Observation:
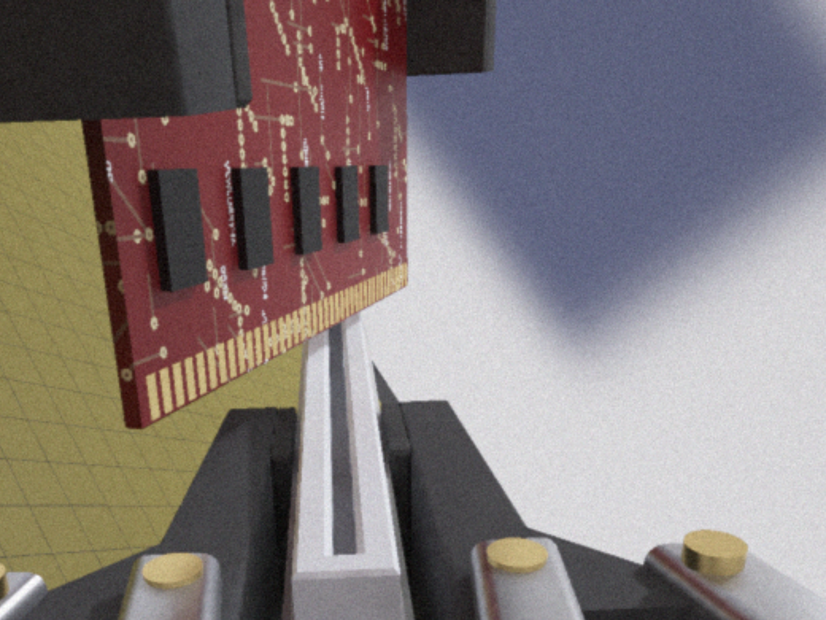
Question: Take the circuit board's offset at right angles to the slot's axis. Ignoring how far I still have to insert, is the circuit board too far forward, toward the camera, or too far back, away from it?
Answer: It's too far back.
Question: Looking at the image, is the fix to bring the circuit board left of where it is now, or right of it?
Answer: The fix is to bring it right.
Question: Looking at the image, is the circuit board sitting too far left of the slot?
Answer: Yes
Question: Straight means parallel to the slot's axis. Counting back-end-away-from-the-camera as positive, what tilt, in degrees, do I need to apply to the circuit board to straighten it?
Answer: -6 degrees
